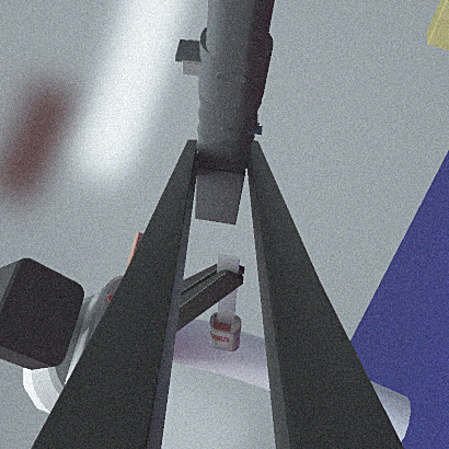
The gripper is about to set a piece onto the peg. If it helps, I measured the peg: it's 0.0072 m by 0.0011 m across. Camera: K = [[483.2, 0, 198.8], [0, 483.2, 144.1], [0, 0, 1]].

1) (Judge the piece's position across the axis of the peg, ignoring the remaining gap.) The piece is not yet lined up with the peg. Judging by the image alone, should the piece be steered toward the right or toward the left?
Toward the right

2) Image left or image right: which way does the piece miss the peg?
Image left

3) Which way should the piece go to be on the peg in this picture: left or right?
right

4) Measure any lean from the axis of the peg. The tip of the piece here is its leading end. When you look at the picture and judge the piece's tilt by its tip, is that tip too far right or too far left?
The tip is too far left.

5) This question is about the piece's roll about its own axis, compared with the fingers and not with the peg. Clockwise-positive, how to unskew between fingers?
-7°

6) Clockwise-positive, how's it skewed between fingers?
+7°

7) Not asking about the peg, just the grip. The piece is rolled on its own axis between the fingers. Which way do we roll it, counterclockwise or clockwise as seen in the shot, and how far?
Counterclockwise, 7°
